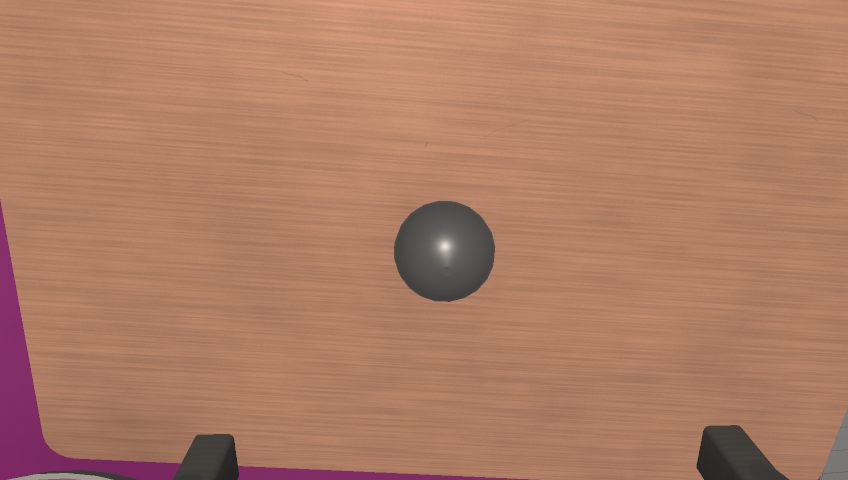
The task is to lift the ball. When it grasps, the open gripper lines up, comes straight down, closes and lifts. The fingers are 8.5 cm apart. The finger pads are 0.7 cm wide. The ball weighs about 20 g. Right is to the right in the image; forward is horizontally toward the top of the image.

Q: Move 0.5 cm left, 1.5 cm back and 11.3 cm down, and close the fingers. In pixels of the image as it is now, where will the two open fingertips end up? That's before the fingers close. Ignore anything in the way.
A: (312, 278) and (538, 275)

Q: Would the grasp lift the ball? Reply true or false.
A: false
